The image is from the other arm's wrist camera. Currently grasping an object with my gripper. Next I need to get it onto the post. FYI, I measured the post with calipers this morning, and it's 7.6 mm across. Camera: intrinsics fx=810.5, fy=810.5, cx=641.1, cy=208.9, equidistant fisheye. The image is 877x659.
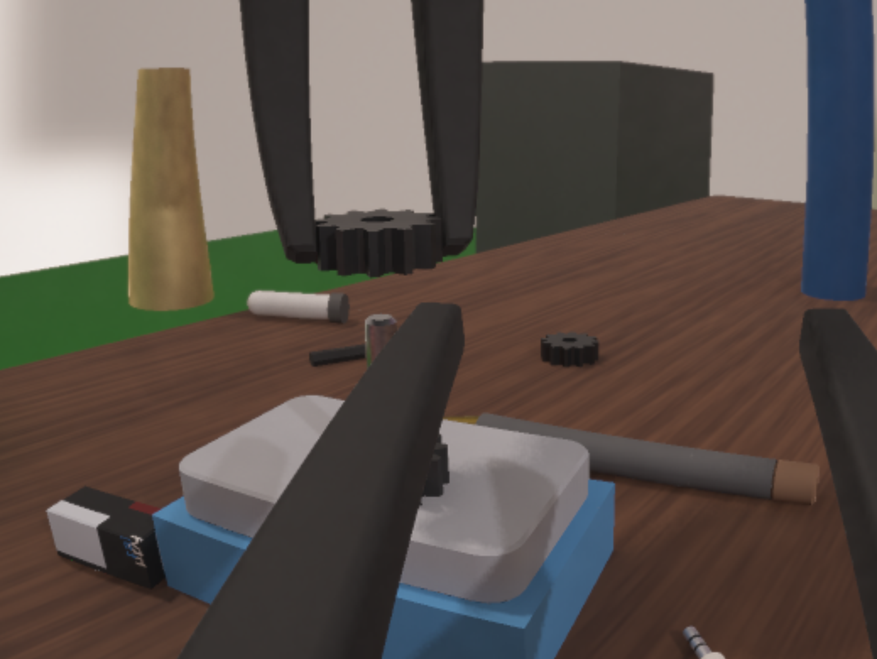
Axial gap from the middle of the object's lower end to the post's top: 13 mm
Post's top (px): [380, 316]
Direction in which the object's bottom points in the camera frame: [-0.03, 0.99, 0.15]
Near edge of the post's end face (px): [380, 319]
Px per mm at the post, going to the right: 4.2
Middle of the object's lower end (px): [378, 262]
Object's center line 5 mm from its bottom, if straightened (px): [378, 240]
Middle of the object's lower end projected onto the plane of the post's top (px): [380, 316]
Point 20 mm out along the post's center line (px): [378, 231]
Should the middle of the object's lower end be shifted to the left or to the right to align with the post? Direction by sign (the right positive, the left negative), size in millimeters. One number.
0
